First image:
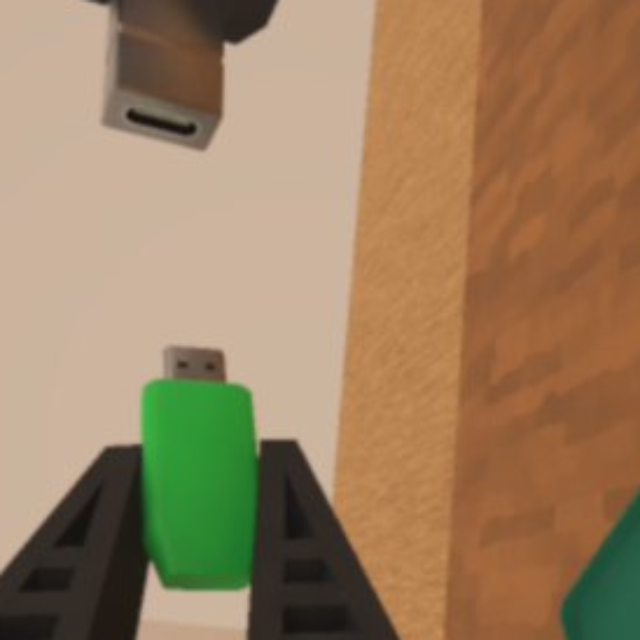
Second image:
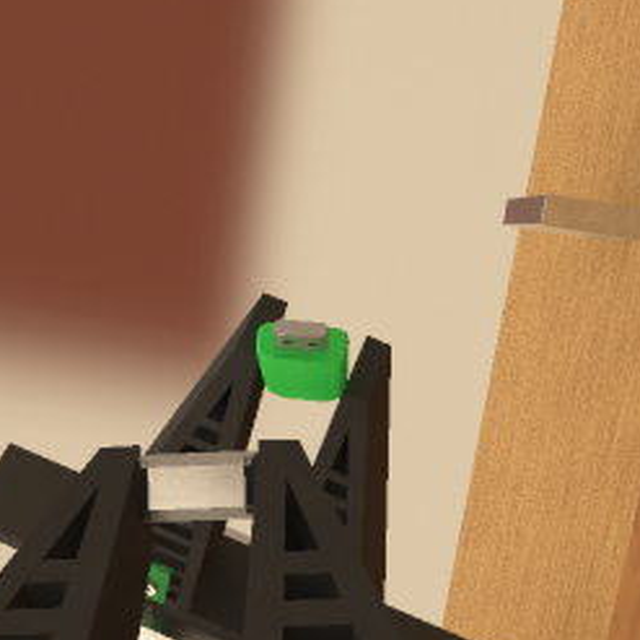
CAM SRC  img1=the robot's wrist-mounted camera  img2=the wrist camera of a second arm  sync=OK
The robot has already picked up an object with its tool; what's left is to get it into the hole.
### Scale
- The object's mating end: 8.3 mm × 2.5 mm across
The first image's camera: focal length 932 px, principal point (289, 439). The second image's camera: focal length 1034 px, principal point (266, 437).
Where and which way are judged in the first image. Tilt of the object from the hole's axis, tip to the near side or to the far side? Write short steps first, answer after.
If it were straight, the object would be seen about 62° from end-on
It's seen about 51° from end-on
Its back end leans 62 - 51 = 11° to the near side, so its tip points to the far side
Final answer: Far side
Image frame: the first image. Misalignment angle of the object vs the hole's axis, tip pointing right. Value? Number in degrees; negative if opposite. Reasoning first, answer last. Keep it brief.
Tip at (193, 352)
30 mm back along its center line: (204, 553)
If it were straight, that would be at (189, 571)
The difference has a component of 13.5 px right
At about 8.46 px/mm, that's 13.5 / 8.46 = 1.6 mm
Its back end leans asin(1.6 / 30) = 3° that way, so its tip points left
Final answer: -3
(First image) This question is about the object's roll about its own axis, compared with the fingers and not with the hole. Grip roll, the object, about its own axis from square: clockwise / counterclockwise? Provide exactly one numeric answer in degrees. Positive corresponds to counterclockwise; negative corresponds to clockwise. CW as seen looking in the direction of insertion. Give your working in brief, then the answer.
Across its tip, its midline runs from (163, 349) to (223, 354)
Square in the fingers, that would run from (163, 355) to (224, 348)
So it's rolled about 17° clockwise
Final answer: -17
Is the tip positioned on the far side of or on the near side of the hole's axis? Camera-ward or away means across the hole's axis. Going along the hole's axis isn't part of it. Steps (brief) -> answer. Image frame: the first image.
Tip at (193, 352), hole at (161, 121)
Gap along the axis ≈ 17.8 mm
Pushed straight in, it lands at (195, 240)
Its miss has a component of 115.6 px to the far side
Scale that way ≈ 4.9 px/mm
Offset = 115.6 / 4.9 = 23.6 mm
Final answer: Far side
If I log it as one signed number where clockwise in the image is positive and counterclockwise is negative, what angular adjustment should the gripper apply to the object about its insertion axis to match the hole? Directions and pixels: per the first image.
8°
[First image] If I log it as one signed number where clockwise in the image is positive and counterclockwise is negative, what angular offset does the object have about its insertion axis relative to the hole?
-8°
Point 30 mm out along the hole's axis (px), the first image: (153, 347)
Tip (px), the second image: (300, 328)
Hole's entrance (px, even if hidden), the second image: (220, 481)
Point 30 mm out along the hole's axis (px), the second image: (239, 476)
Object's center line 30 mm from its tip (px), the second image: (306, 383)
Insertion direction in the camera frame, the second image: [-0.06, -0.02, -1.00]
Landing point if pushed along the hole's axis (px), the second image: (297, 311)
